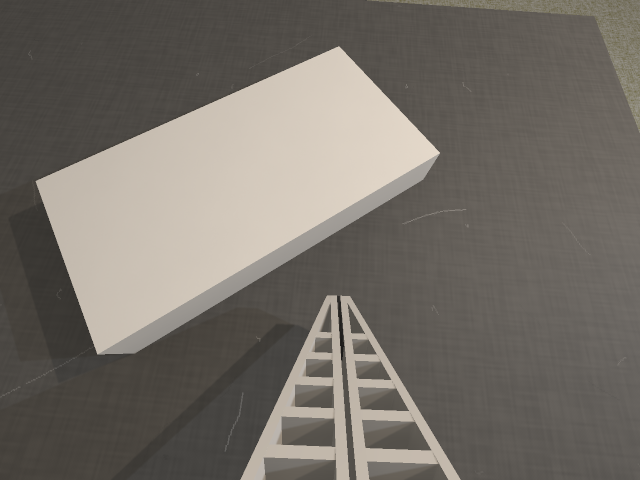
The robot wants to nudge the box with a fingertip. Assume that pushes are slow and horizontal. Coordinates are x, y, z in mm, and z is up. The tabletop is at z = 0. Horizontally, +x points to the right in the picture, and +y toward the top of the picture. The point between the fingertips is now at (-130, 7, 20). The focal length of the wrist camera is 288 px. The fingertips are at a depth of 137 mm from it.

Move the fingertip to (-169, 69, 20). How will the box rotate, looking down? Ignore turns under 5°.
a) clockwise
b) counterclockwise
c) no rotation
c

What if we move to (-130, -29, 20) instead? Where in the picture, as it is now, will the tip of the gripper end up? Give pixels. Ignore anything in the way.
(339, 390)

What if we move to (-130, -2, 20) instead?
(337, 326)

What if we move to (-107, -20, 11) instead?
(386, 367)
